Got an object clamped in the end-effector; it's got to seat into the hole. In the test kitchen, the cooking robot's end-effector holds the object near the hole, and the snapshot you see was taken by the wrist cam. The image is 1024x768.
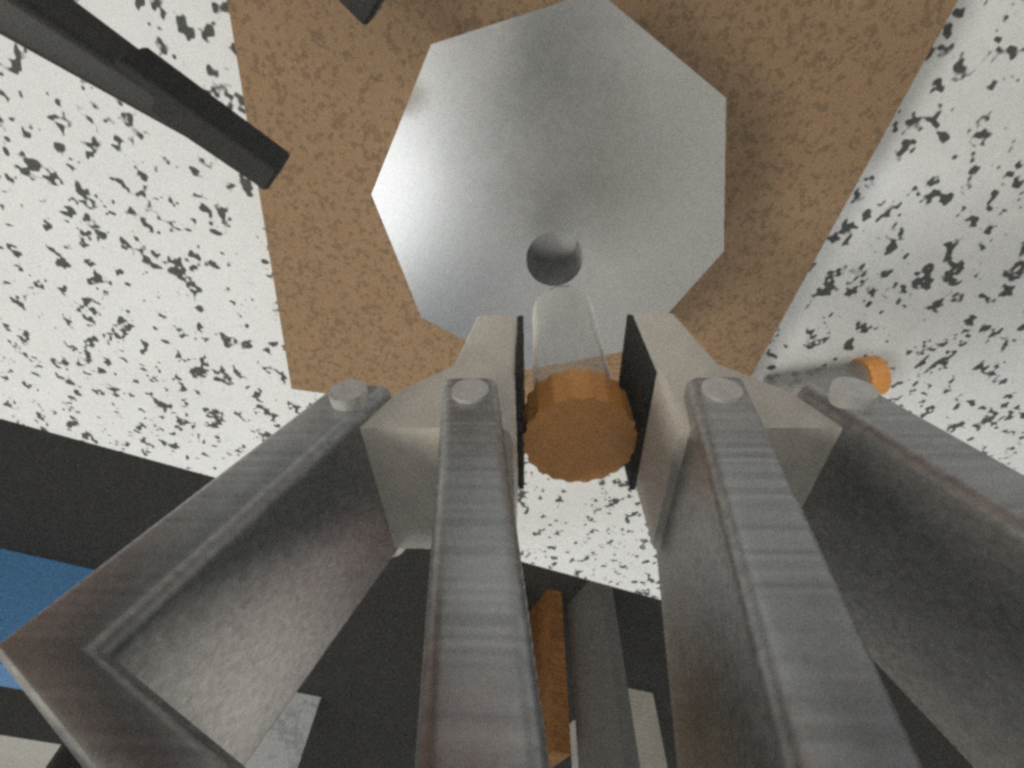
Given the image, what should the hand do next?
It's lined up and straight, so slide it straight in.
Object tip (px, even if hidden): [562, 311]
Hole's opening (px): [554, 259]
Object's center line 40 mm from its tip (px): [575, 414]
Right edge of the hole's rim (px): [582, 254]
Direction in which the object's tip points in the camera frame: [0.04, -0.57, 0.82]
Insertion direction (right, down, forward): [0.04, -0.57, 0.82]
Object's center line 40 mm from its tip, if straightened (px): [575, 414]
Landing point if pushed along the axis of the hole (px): [555, 262]
